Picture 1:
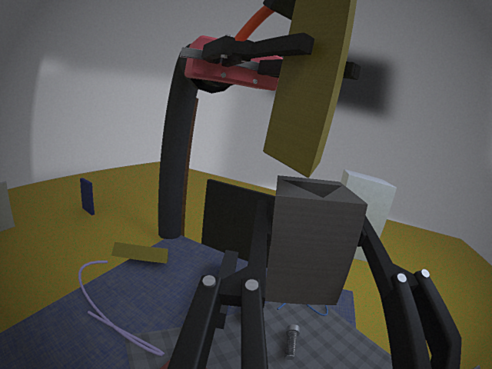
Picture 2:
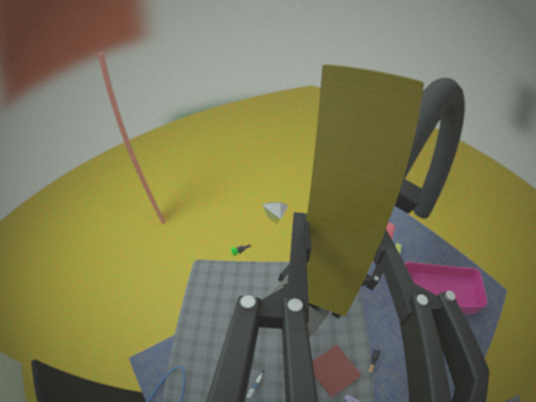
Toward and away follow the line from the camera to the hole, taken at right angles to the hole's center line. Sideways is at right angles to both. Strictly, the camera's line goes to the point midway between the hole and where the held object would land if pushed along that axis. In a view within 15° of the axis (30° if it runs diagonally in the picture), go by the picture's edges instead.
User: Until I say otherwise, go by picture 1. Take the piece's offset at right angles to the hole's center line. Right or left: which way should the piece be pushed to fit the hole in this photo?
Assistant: It should be pushed to the right.

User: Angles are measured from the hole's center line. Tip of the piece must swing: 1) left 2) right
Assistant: 2

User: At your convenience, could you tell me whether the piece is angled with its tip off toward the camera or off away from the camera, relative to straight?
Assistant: Away
